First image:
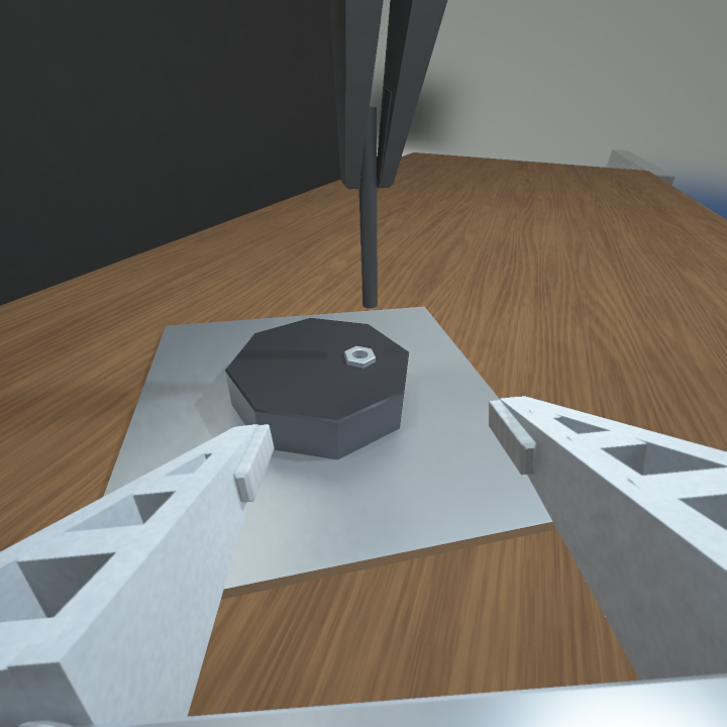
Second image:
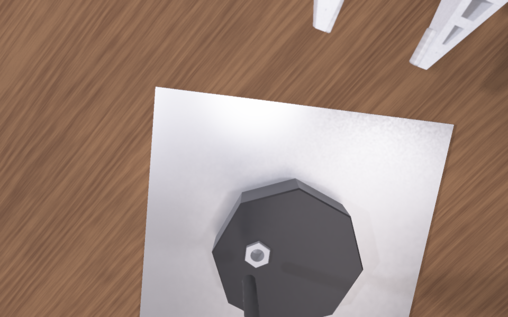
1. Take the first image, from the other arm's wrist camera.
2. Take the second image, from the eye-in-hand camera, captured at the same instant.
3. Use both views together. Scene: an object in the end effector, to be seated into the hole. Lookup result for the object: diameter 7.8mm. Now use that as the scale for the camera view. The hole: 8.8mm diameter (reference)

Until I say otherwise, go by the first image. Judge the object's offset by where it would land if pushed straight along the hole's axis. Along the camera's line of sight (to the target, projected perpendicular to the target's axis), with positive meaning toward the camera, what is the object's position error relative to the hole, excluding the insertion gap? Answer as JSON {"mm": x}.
{"mm": -2.8}
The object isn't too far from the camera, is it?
Yes, it is.
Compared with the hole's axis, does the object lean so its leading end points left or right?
Right
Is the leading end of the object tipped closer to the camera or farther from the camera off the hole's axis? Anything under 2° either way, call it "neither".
neither
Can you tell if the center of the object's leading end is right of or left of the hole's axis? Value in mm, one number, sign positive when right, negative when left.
4.3
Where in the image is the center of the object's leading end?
(370, 304)
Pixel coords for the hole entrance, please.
(359, 354)
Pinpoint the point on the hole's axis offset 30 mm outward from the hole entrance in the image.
(361, 304)
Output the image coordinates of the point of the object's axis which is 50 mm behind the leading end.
(368, 201)
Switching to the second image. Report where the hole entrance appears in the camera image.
(257, 255)
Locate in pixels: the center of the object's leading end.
(248, 280)
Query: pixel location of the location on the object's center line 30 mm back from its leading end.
(251, 313)
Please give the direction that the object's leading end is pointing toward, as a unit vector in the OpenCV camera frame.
[-0.07, -0.20, 0.98]
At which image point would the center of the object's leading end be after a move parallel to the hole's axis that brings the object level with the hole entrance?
(249, 257)
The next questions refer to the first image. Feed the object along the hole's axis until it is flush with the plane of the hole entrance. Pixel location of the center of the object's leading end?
(367, 351)
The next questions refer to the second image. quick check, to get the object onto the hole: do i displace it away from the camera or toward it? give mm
toward the camera, 1.1 mm
